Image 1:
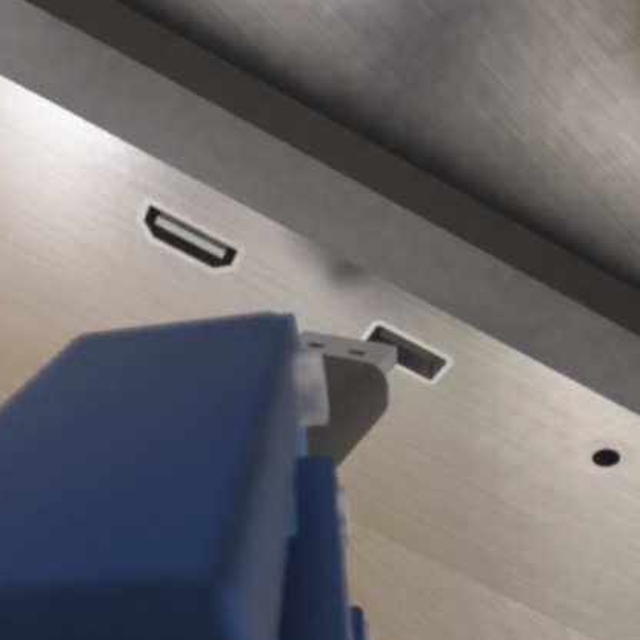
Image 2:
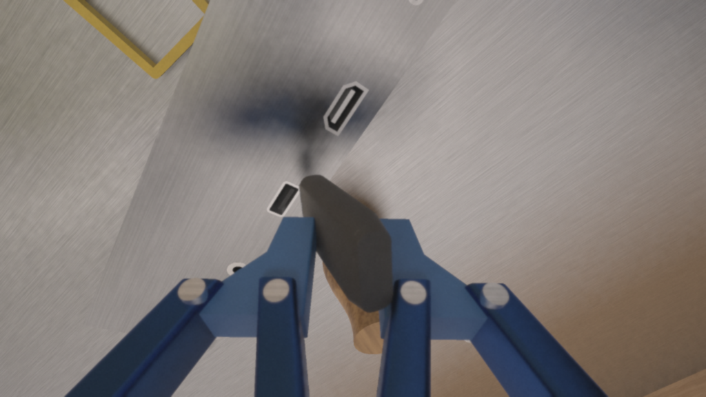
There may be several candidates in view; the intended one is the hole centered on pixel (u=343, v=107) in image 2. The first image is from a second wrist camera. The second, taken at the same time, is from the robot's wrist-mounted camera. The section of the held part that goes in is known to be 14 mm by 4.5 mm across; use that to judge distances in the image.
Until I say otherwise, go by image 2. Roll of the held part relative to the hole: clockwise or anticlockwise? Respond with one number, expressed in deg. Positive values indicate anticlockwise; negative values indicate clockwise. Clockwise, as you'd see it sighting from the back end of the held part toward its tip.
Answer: 34
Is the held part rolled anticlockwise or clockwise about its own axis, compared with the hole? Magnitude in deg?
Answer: 34° anticlockwise
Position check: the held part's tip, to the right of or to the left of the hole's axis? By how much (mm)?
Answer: 15.9 mm left
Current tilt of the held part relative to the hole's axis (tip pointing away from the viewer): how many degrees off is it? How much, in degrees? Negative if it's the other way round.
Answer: 15
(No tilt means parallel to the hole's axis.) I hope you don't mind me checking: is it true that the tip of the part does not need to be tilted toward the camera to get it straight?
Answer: No
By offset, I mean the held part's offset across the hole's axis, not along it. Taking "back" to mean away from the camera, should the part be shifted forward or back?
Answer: forward
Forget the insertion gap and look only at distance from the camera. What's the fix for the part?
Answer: Move it toward the camera.
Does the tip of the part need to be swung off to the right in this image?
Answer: Yes.
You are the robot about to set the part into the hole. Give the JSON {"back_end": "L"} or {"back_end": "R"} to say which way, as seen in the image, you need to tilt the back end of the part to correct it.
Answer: {"back_end": "L"}
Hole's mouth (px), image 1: (188, 240)
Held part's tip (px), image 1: (350, 352)
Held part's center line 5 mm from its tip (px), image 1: (334, 366)
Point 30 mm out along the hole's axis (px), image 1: (107, 366)
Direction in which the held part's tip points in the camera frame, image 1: [0.50, -0.37, 0.78]
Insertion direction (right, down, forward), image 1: [0.21, -0.60, 0.77]
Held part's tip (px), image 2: (307, 199)
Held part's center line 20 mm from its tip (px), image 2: (327, 220)
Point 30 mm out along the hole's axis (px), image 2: (361, 152)
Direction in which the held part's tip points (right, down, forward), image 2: [-0.38, -0.27, 0.89]
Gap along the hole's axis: 10.3 mm
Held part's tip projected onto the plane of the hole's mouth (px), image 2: (306, 182)
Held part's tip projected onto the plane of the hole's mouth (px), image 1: (359, 310)
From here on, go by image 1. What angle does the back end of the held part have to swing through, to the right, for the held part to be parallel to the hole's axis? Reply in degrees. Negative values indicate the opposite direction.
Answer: 21
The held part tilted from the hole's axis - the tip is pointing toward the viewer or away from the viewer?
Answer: Away
